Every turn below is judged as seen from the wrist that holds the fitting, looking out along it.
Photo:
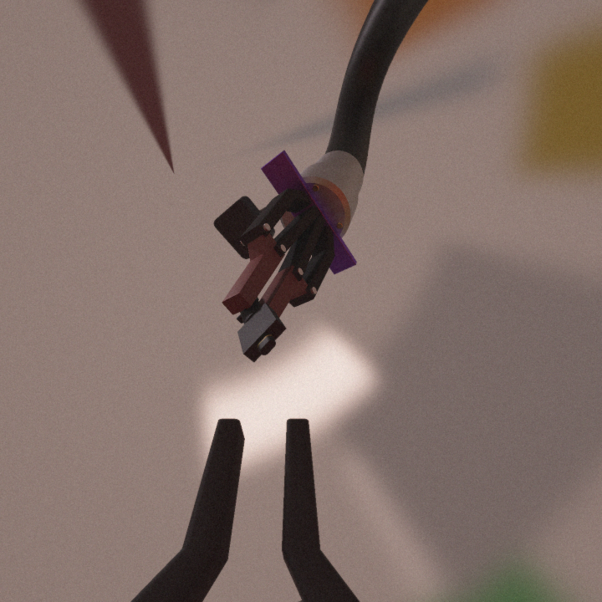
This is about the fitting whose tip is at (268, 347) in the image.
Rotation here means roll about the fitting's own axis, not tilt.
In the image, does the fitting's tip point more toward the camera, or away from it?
toward
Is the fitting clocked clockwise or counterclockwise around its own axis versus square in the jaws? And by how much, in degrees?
clockwise, 8°
